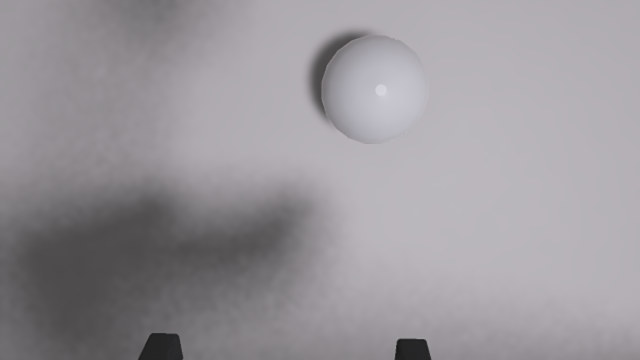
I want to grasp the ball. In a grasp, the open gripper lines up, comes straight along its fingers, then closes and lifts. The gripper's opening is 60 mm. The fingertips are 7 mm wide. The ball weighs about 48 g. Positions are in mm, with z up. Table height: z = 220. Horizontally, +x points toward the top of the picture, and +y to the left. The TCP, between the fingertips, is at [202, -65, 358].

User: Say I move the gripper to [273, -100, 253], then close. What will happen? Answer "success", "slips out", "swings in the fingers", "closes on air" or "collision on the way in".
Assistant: success

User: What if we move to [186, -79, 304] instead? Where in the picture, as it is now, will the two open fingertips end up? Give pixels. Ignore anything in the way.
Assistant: [263, 306] and [408, 309]

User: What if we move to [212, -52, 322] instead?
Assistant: [180, 263] and [346, 266]

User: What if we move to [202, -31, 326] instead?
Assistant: [120, 292] and [287, 295]
